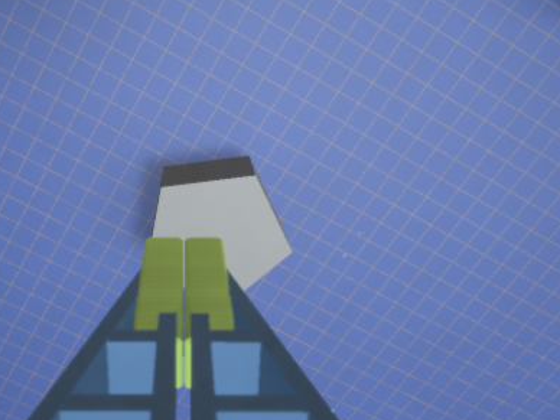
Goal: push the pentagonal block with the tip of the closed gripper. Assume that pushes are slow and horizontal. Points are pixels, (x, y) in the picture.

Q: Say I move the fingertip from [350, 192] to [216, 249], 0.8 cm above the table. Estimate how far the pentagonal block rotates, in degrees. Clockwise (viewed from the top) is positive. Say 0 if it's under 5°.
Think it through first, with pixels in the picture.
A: In the picture, it goes mostly left.
The center of mass is at [214, 226]. Projected to the push's height, it's at [213, 221].
The push's line passes below the center of mass.
Pushing left, below the center of mass, turns it clockwise.
Answer: 41
